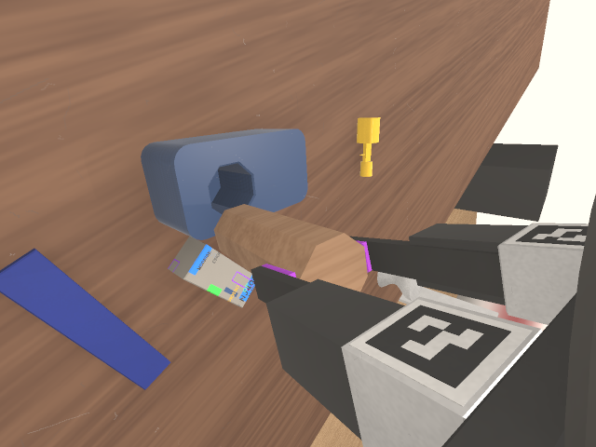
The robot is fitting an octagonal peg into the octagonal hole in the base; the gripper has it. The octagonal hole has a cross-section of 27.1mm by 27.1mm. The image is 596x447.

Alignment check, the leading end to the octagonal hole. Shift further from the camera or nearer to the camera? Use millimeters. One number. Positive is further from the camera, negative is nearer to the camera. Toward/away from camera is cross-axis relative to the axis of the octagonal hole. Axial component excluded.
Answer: -4

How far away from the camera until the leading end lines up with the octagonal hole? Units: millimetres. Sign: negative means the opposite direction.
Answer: -4

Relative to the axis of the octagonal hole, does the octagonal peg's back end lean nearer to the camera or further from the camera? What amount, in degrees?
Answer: 14° nearer

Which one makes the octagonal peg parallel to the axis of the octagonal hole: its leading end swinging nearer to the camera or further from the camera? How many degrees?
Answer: 14° nearer

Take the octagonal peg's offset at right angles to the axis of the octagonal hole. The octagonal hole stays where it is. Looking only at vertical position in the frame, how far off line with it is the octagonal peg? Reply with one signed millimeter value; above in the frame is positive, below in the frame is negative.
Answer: -19 mm

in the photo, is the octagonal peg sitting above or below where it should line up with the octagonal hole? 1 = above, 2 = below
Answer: 2
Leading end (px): (240, 231)
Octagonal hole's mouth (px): (233, 191)
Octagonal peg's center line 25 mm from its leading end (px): (263, 242)
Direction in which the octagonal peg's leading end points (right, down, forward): [-0.55, -0.16, 0.82]
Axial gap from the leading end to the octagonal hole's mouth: 10 mm
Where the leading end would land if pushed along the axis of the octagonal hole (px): (229, 227)
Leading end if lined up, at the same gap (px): (245, 193)
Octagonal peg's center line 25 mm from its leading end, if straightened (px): (274, 243)
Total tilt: 14°
